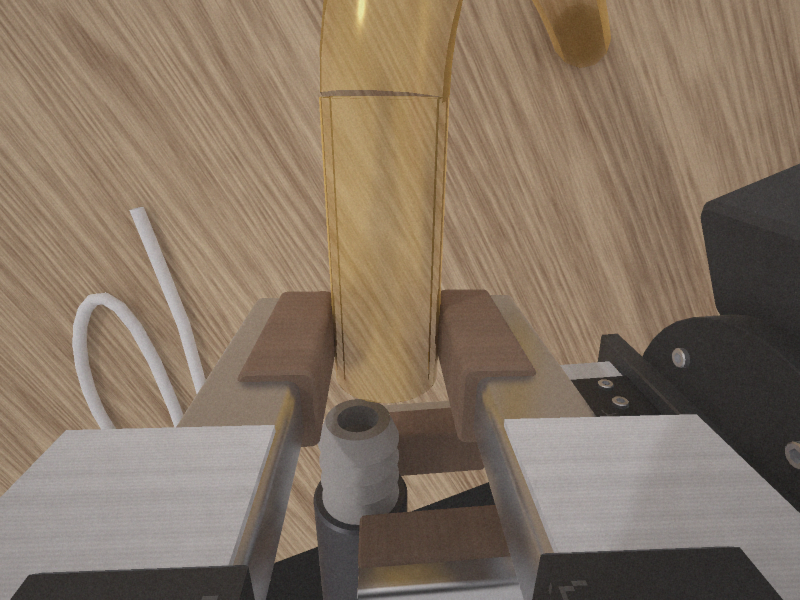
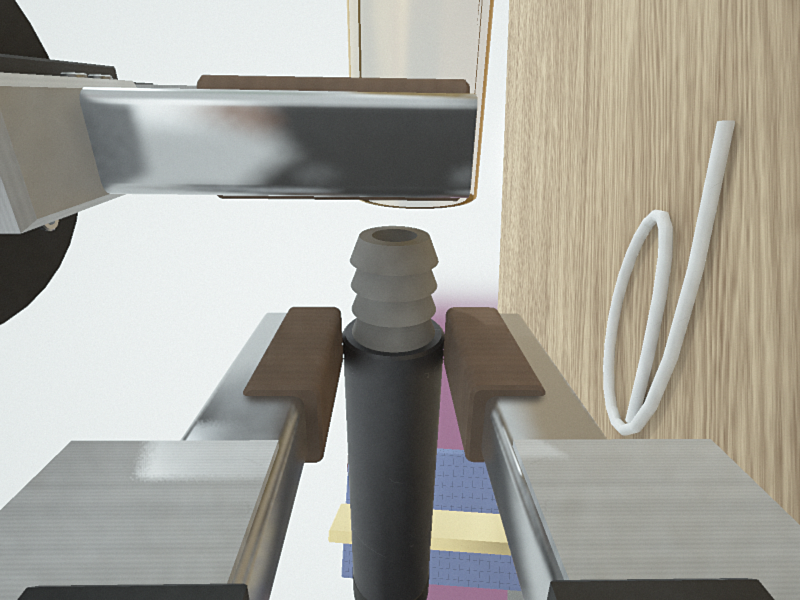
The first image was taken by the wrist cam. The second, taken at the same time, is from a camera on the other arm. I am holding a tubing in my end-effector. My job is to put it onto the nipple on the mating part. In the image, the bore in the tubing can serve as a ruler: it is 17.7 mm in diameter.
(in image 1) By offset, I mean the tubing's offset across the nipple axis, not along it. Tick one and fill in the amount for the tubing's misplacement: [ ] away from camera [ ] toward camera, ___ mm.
Away from camera, 3.0 mm

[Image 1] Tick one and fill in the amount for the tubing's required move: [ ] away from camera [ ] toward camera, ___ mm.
Toward camera, 3.0 mm

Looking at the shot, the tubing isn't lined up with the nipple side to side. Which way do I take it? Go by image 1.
Left
